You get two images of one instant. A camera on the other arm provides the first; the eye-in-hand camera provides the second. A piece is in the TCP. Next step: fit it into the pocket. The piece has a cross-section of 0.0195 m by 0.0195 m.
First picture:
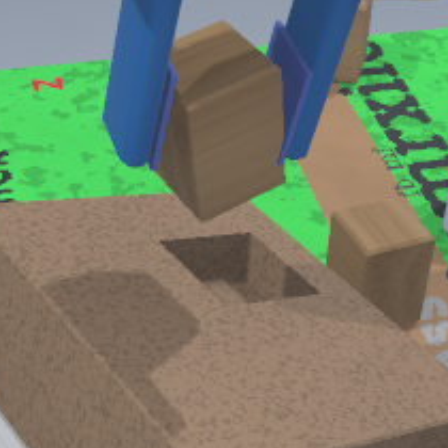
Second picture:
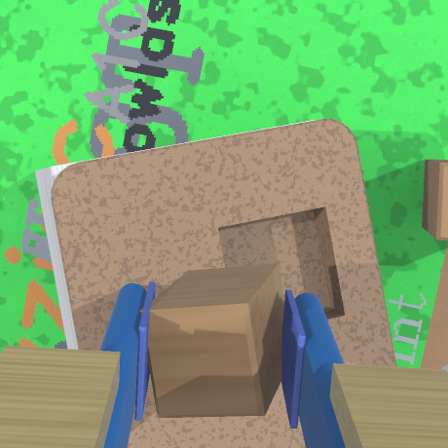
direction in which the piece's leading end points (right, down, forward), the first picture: [0.08, 0.62, 0.78]
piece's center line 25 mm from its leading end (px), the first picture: (208, 76)
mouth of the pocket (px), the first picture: (239, 267)
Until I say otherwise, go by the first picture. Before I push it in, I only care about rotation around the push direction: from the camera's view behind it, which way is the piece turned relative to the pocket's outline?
Clockwise
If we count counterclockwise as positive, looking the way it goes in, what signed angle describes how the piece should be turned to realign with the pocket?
1.8°
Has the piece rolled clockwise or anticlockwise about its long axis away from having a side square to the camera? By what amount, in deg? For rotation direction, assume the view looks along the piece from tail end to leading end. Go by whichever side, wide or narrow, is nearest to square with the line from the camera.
anticlockwise, 28.4°
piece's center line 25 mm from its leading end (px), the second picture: (205, 356)
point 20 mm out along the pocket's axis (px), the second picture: (305, 284)
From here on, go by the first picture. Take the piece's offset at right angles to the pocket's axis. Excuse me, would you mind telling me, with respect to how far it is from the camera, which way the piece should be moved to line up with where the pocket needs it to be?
Farther from the camera
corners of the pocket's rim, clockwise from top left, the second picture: (217, 227), (325, 206), (345, 315), (237, 339)
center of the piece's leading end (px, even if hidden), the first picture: (218, 179)
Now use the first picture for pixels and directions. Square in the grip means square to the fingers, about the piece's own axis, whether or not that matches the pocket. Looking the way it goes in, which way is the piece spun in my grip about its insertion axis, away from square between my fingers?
Counterclockwise
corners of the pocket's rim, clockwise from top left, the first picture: (158, 240), (251, 232), (321, 293), (226, 306)
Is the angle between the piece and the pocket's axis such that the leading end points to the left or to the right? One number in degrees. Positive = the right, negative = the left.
16.1
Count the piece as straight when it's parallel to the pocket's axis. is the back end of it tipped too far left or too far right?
left
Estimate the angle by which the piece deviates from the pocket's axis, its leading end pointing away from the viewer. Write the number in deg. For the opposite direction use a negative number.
20.8
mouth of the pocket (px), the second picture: (282, 272)
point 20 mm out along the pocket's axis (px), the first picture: (265, 187)
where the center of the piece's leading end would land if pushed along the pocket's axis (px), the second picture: (221, 293)
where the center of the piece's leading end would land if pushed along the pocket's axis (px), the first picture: (189, 278)
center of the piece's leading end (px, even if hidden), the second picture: (240, 311)
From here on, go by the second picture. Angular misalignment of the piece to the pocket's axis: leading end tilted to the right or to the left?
right
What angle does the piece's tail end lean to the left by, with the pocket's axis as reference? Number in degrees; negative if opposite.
24.7
